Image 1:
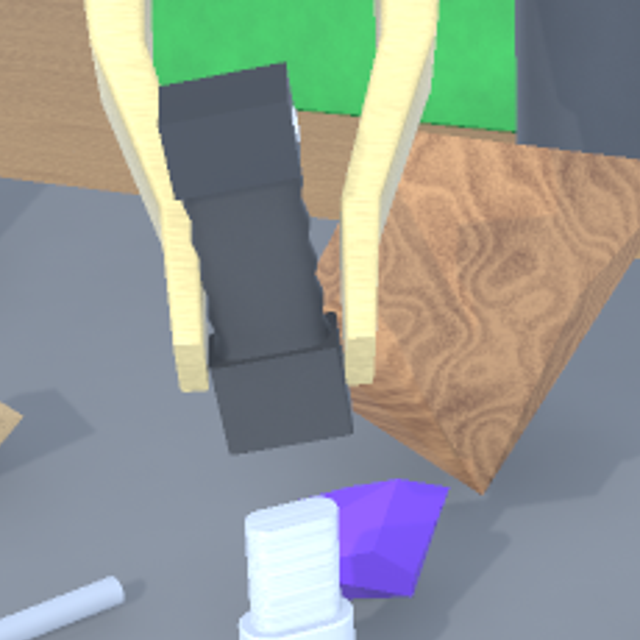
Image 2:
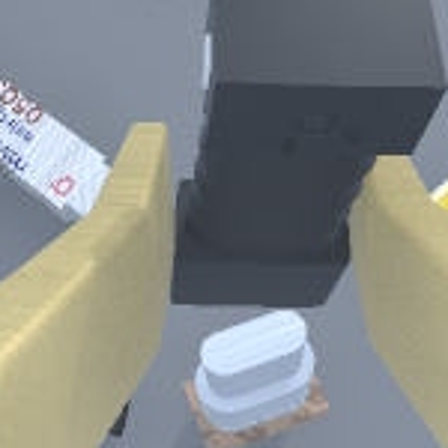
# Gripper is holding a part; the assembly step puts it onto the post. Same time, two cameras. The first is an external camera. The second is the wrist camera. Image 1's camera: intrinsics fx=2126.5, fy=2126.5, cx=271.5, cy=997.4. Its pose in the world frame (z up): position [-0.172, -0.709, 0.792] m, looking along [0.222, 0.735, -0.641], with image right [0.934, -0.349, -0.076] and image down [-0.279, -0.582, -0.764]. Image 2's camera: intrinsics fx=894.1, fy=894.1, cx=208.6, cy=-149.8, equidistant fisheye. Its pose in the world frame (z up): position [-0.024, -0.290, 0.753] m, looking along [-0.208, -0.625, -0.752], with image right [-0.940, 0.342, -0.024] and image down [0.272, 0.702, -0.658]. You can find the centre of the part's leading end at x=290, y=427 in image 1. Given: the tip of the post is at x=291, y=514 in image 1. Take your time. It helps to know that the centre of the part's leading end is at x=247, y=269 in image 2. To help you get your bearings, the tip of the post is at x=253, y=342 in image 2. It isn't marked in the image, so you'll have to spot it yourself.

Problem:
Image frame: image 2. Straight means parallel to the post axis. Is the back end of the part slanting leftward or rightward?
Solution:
It slants rightward.

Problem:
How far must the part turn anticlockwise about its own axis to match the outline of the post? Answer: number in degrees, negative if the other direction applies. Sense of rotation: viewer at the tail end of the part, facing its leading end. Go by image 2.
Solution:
+20

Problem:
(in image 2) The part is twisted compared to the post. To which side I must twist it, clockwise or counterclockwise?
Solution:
Counterclockwise

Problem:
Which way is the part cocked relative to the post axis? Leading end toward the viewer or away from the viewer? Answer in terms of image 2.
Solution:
toward

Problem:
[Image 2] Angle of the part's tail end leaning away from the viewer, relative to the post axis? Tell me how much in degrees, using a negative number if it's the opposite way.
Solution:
+3

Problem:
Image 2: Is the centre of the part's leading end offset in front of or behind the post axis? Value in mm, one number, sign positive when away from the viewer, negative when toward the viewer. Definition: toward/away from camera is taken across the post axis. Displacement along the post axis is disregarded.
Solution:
+7

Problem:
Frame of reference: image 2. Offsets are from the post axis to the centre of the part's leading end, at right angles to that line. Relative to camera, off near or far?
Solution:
Far
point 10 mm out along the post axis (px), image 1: x=289, y=472
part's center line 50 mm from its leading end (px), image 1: x=243, y=196
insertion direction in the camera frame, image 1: [0.05, 0.71, 0.70]
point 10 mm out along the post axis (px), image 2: x=253, y=329
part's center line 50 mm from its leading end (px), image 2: x=297, y=119
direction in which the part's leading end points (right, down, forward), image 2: [-0.09, 0.74, 0.66]
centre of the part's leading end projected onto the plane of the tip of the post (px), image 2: x=249, y=308
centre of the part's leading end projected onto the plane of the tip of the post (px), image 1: x=295, y=531

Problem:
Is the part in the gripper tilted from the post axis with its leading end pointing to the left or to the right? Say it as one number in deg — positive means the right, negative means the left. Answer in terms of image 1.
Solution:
+8
